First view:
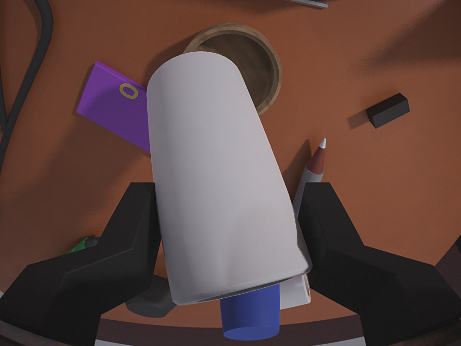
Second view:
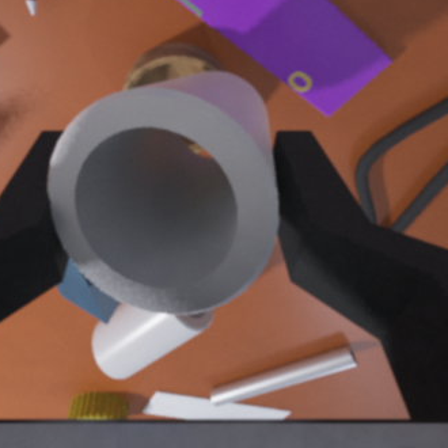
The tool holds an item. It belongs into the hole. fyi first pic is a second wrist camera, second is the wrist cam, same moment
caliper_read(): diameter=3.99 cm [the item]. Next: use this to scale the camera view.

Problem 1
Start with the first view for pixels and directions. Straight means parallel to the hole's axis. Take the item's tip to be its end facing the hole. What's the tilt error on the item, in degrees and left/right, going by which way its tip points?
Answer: 17° left
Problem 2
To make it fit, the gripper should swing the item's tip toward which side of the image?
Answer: Right
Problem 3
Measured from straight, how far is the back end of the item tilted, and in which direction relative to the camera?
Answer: 19°, away from the camera
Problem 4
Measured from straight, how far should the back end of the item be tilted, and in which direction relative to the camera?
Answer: 19°, toward the camera
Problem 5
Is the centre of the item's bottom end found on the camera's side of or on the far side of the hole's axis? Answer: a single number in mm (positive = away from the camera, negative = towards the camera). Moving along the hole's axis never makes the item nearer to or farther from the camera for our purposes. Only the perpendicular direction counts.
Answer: 3.8
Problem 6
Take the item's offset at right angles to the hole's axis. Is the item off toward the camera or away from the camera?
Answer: away from the camera
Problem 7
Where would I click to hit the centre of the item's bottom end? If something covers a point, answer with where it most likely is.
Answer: [195, 91]
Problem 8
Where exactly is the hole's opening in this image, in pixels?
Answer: [229, 78]
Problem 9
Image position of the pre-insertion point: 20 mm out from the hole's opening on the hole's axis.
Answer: [229, 95]
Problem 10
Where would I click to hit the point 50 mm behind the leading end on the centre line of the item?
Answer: [222, 202]
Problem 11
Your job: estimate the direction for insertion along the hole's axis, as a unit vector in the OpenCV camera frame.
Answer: [0.00, -0.65, 0.76]
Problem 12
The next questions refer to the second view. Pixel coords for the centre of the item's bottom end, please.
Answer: [214, 123]
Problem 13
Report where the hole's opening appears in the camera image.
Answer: [176, 110]
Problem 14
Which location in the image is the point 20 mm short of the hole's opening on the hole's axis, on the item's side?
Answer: [177, 138]
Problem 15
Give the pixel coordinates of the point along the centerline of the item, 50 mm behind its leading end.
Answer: [186, 161]
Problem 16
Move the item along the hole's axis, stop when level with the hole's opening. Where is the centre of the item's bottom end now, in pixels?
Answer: [211, 107]
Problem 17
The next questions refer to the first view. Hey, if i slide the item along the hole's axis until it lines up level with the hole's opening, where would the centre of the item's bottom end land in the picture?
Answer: [198, 81]
